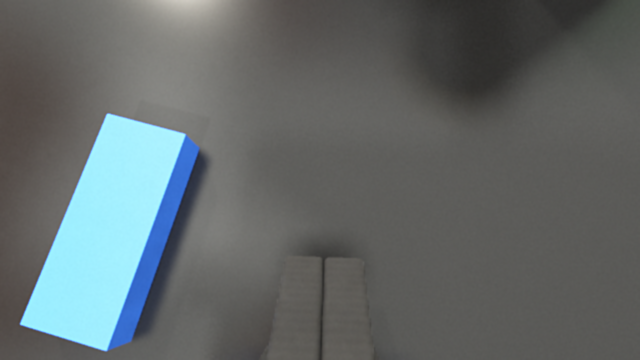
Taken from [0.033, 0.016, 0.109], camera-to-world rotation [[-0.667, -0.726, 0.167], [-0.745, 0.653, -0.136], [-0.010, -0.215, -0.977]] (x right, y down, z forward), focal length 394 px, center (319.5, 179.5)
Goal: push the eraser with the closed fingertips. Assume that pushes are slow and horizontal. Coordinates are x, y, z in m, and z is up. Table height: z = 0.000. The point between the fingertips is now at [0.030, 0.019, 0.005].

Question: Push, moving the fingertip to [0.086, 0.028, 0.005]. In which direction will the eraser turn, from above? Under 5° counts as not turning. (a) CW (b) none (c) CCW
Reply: c

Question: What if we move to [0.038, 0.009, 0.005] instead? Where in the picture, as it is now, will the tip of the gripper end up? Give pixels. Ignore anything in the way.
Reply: [333, 231]

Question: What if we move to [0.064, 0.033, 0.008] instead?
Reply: [197, 218]
